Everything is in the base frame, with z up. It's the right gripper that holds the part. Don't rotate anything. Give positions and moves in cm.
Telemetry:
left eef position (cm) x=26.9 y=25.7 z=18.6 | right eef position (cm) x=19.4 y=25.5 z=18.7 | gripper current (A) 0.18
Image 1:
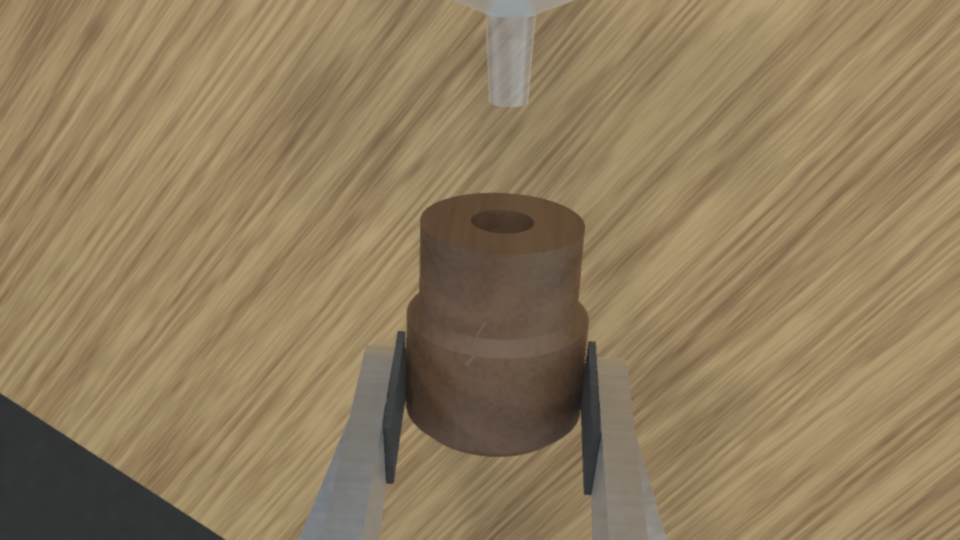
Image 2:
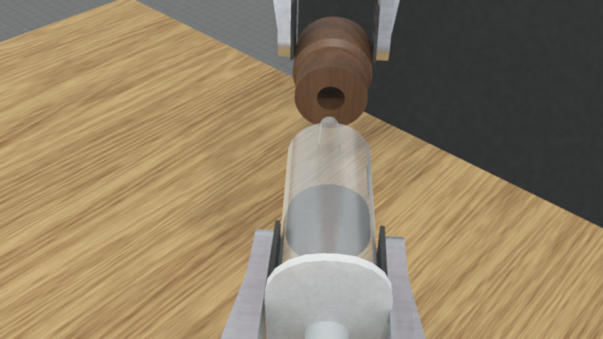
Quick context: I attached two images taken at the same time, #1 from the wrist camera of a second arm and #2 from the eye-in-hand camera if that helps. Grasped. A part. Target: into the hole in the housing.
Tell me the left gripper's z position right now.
18.6
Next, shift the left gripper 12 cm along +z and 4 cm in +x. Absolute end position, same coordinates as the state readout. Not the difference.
x=30.9 y=25.7 z=30.6
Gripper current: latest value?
0.18 A
